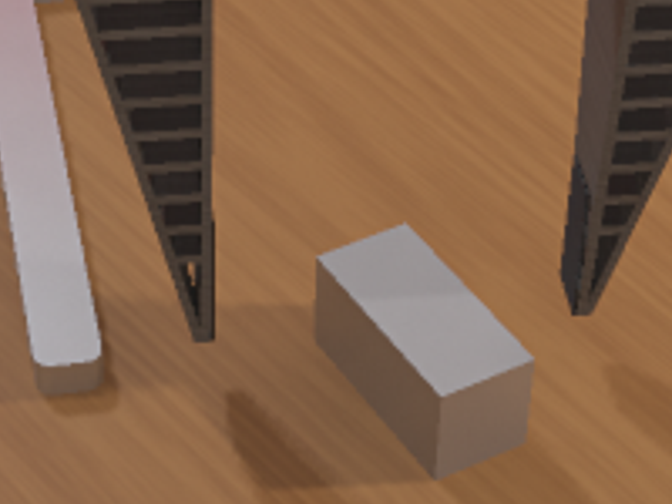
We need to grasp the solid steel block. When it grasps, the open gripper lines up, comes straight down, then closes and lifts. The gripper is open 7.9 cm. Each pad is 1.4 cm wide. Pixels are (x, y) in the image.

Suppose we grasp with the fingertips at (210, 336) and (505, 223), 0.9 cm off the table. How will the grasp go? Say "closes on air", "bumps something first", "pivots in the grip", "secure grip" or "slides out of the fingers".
secure grip
